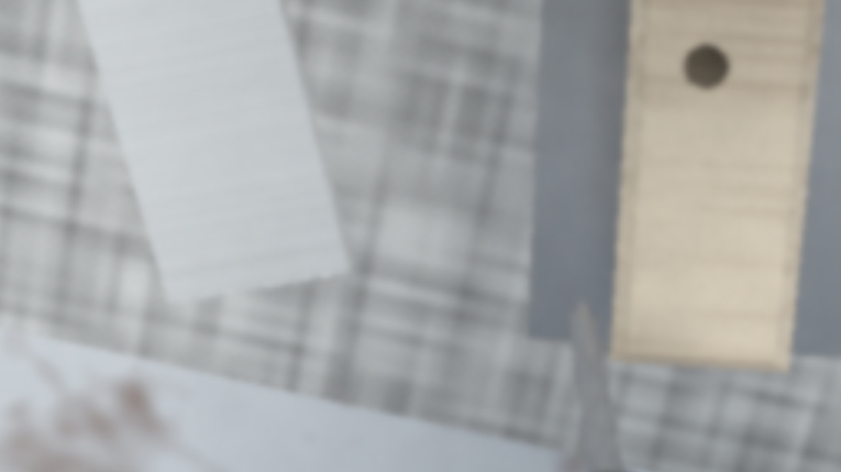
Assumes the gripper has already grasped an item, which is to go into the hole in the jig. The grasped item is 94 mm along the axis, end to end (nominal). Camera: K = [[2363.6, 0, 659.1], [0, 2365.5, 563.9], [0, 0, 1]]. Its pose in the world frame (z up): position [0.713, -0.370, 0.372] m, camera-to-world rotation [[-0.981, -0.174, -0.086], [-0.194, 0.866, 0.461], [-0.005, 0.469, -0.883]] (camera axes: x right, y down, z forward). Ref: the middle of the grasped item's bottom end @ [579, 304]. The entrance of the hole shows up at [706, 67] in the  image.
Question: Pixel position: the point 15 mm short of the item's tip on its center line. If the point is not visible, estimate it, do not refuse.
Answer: [591, 382]

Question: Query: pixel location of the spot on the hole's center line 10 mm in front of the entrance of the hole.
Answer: [707, 96]

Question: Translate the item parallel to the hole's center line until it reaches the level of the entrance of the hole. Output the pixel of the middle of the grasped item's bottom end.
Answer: [587, 220]

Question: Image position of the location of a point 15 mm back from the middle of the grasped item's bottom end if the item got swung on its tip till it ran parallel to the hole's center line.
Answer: [574, 365]

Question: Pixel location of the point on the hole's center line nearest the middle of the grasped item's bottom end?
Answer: [709, 139]

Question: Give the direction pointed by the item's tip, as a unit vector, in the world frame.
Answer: [0.12, -0.09, -0.99]

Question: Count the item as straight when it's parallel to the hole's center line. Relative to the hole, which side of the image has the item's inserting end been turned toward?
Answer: Left

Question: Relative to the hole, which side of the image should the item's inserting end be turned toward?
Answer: Right

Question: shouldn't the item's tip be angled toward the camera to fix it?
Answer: no

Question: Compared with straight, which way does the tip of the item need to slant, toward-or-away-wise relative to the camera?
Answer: Away from the camera

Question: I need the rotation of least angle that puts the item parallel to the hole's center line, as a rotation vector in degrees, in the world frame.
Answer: [5, 7, 0]

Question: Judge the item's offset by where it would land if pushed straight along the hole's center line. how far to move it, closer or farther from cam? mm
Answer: closer, 16.7 mm

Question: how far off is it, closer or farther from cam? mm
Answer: farther, 16.7 mm

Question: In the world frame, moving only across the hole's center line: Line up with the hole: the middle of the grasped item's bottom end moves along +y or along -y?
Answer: -y

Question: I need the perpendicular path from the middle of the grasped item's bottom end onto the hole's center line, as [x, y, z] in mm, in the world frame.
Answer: [-8.8, -18.3, 0.0]

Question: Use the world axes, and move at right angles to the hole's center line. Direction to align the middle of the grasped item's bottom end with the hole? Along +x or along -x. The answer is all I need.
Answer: -x
